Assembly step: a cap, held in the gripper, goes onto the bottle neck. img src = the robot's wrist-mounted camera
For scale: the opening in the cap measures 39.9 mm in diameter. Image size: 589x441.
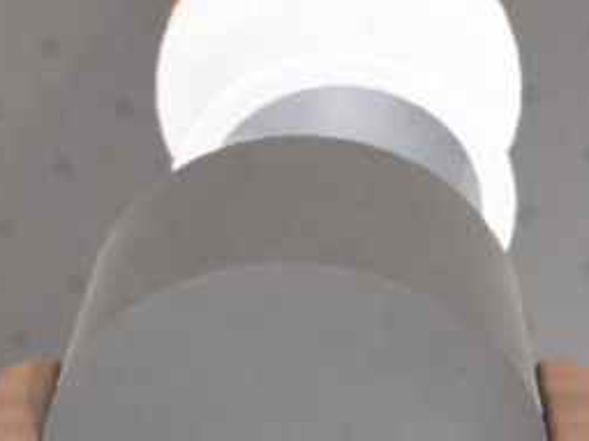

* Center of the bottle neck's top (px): [341, 213]
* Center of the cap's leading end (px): [304, 323]
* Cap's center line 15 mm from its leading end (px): [297, 432]
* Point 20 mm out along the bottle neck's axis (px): [343, 327]
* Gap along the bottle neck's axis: 13.9 mm
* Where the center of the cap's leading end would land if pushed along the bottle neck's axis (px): [306, 245]
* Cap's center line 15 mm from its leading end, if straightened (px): [301, 429]
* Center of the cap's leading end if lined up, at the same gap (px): [342, 289]
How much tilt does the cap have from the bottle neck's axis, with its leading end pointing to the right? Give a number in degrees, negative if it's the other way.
+1.4
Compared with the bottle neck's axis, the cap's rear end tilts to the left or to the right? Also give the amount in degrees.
Left, 1.4°
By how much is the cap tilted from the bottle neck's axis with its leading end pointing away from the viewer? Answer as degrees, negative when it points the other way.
-1.5
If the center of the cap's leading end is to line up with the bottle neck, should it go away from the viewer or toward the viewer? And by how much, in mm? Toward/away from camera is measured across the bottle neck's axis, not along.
Toward, 4.2 mm
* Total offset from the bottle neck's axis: 5.7 mm
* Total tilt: 2.0°
